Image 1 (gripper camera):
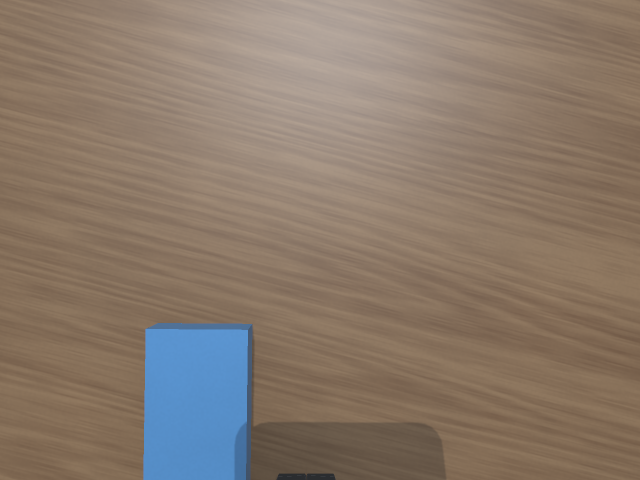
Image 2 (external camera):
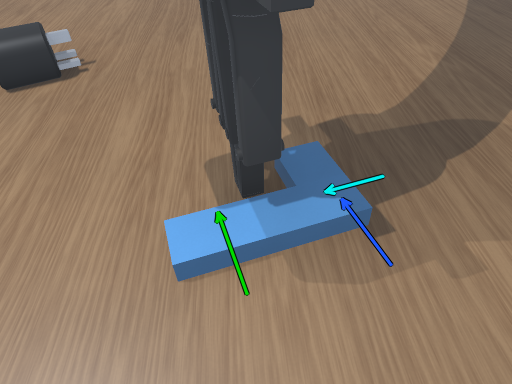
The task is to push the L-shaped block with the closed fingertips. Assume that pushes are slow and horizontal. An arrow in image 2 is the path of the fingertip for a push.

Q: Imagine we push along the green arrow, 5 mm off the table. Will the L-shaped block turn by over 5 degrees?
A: Yes.
